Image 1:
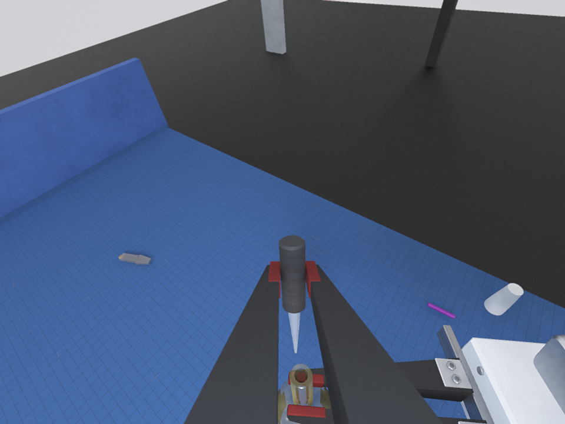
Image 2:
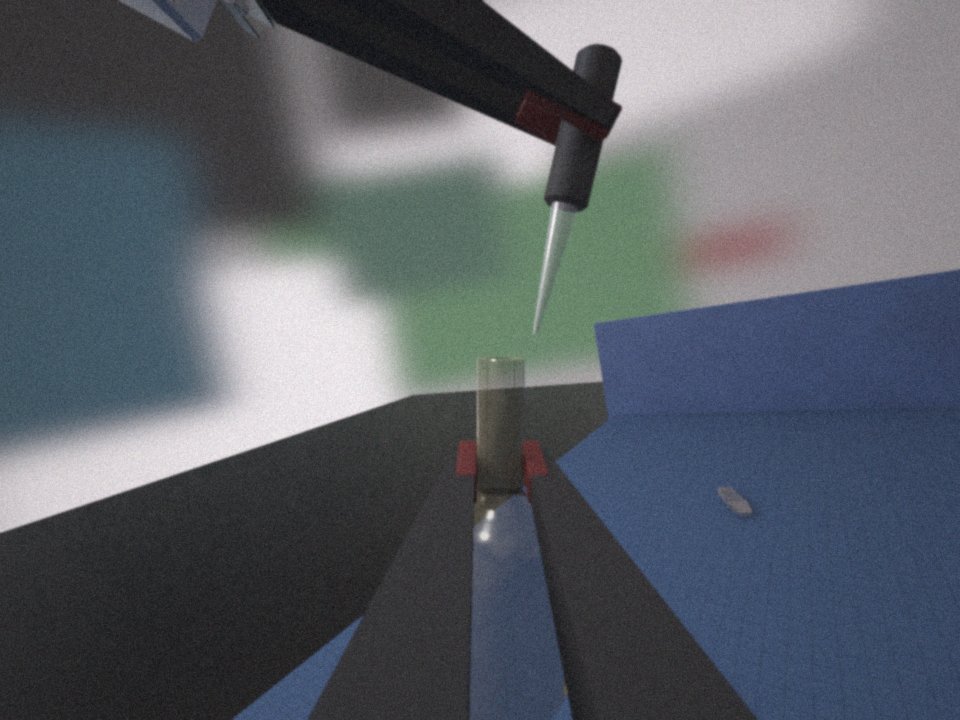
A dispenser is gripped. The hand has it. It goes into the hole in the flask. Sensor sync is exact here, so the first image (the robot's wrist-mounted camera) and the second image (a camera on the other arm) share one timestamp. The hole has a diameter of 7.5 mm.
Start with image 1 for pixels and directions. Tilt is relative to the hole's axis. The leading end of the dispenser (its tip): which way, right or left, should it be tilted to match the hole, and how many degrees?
Right, 2°
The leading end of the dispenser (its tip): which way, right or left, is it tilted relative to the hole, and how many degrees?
Left, 2°
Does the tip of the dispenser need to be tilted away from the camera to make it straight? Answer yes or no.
yes
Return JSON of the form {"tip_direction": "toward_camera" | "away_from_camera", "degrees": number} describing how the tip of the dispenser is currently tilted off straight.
{"tip_direction": "toward_camera", "degrees": 12}
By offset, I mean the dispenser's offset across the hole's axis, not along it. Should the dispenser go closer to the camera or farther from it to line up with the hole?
Closer
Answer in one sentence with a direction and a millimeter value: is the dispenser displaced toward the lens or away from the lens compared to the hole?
It is displaced 10 mm away from the lens.
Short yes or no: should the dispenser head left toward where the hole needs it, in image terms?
No
